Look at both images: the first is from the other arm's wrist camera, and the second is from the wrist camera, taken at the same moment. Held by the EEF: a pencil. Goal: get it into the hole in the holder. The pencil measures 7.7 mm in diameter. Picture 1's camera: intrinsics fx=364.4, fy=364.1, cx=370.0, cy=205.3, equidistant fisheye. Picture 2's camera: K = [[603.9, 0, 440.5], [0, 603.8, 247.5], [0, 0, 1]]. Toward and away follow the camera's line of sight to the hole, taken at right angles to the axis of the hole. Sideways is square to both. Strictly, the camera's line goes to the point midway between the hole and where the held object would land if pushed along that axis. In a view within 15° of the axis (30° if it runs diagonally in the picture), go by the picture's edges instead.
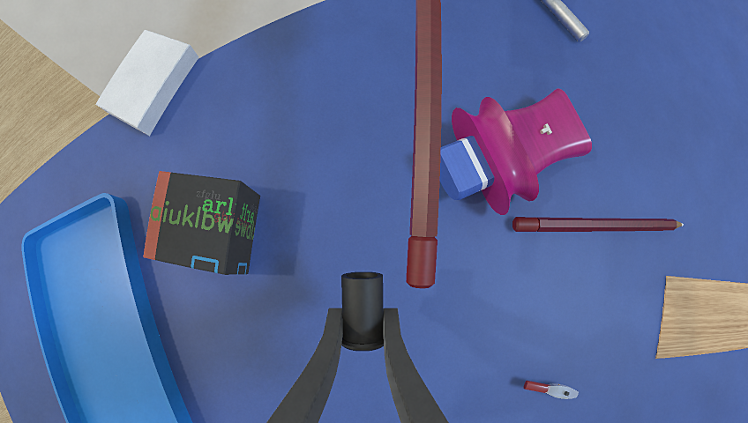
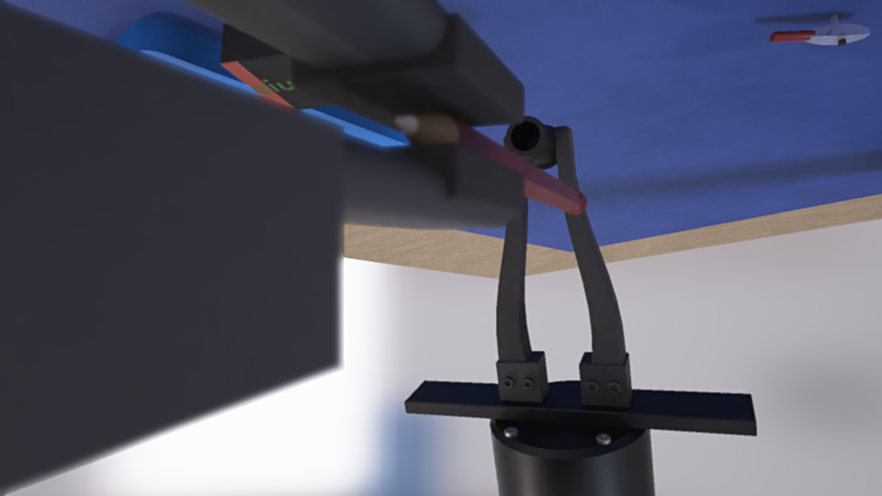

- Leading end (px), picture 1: x=420, y=285
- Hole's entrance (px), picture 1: x=362, y=275
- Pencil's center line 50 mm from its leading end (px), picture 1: x=427, y=98
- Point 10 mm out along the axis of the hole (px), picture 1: x=361, y=245
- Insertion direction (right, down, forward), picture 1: [0.01, 1.00, 0.00]
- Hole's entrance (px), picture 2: x=525, y=136
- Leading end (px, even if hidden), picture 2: x=575, y=203
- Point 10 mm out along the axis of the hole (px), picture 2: x=516, y=130
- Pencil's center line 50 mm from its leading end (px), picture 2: x=545, y=188
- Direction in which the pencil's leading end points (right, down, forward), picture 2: [0.36, 0.00, 0.93]
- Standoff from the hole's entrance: 1 mm
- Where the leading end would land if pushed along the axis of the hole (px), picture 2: x=576, y=203
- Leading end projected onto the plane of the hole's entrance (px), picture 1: x=420, y=291

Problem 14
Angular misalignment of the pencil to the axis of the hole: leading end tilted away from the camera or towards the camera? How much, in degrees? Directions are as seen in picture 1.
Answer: Away, 1°

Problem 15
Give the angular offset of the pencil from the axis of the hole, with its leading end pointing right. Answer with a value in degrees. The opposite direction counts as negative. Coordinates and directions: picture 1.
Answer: -3

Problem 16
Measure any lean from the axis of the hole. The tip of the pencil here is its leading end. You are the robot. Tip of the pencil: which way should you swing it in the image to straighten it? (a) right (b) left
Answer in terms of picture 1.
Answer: a

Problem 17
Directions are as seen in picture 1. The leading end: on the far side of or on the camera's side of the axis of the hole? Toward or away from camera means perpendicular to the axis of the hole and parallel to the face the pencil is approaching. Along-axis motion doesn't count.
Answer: Camera's side

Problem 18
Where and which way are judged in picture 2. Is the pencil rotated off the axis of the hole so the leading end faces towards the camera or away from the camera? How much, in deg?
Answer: Away, 3°

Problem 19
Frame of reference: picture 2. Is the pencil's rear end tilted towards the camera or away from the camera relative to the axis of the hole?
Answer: Towards
